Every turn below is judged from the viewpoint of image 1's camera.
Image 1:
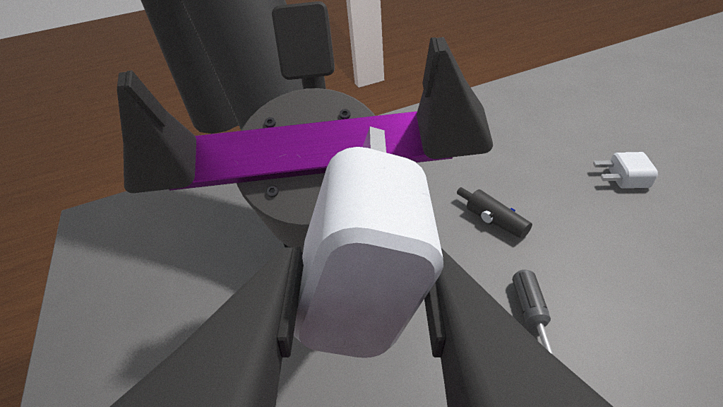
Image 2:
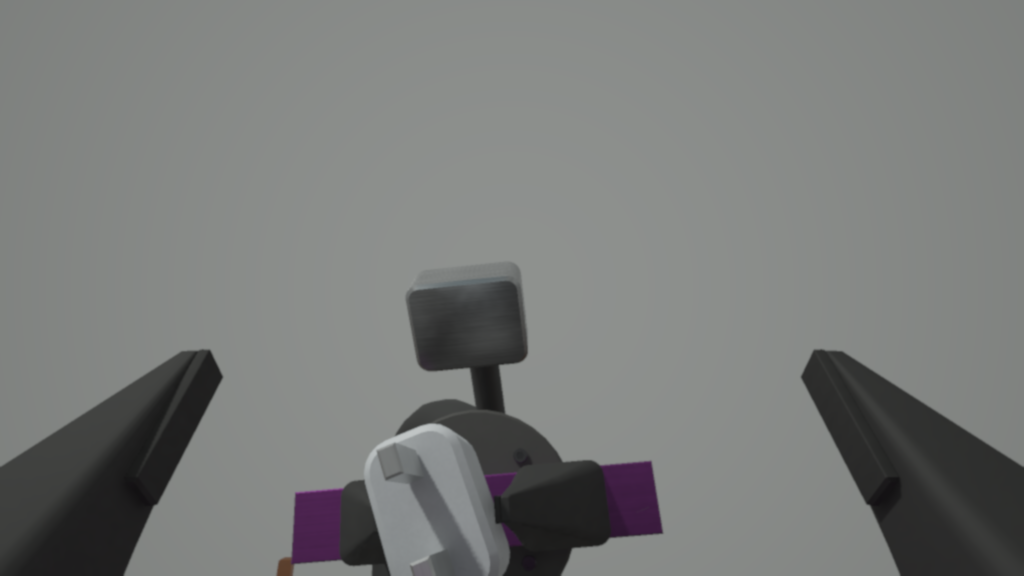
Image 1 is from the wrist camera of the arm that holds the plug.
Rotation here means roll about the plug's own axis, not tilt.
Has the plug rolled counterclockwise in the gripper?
No
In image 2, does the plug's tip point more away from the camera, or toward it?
Toward
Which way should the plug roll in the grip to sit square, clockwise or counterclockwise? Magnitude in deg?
17 deg counterclockwise
